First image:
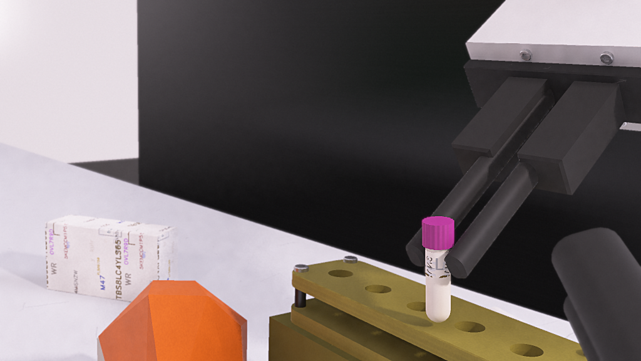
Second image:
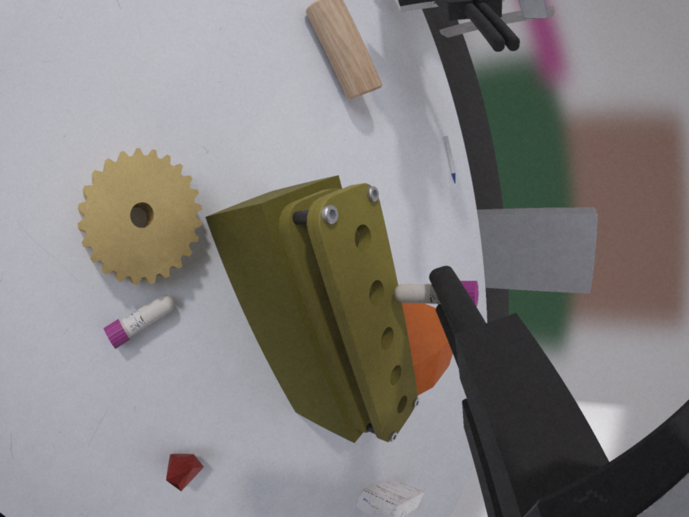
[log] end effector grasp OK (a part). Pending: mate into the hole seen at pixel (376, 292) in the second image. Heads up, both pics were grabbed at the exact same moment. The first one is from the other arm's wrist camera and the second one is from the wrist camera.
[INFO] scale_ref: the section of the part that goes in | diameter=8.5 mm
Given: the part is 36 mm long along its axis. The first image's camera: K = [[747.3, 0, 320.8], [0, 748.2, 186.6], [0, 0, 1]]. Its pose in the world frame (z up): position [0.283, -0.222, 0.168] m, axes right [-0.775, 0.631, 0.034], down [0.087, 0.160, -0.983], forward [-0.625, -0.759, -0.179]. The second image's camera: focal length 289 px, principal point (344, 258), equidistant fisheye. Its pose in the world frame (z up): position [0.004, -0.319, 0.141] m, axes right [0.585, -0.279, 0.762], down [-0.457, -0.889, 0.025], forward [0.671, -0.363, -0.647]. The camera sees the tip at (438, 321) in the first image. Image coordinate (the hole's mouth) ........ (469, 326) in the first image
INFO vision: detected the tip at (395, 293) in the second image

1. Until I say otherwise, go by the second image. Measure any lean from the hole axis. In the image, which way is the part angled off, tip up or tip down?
Tip down
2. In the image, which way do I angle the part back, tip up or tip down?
Tip up
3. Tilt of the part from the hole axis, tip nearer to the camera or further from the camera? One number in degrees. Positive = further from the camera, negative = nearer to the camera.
-5
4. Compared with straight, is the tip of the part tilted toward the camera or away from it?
The tip is tilted 5° toward the camera.
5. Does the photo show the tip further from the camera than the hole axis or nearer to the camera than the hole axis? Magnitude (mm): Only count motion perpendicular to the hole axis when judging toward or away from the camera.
further, 11.4 mm
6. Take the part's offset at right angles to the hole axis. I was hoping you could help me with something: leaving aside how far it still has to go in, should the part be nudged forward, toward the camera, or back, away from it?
forward
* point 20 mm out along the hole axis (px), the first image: (473, 271)
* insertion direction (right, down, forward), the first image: [-0.03, 0.98, 0.18]
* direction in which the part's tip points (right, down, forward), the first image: [0.04, 0.97, 0.26]
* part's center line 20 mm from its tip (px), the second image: (438, 293)
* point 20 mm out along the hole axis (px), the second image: (420, 297)
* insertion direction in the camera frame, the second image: [-0.76, -0.03, 0.65]
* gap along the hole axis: 2.2 mm
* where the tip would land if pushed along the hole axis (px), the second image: (390, 292)
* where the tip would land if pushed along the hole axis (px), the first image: (437, 327)
